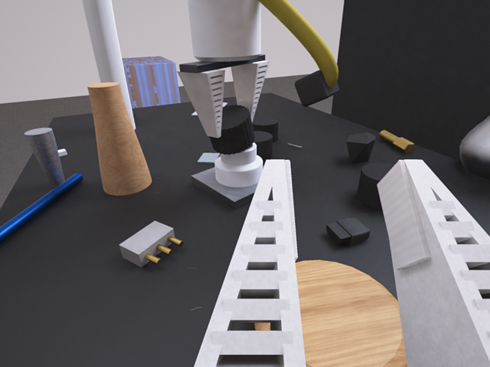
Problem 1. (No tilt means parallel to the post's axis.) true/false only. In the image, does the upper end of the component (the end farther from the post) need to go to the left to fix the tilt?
false
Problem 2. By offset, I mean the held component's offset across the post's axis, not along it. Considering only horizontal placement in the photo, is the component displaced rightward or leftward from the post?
It's displaced leftward.
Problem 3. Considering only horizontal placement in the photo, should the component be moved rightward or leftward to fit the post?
It should be moved rightward.
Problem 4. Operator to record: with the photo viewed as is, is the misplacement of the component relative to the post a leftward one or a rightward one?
Leftward
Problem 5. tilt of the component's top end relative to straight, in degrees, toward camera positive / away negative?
+14°
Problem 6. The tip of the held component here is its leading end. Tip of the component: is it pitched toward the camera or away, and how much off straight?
Away, 14°
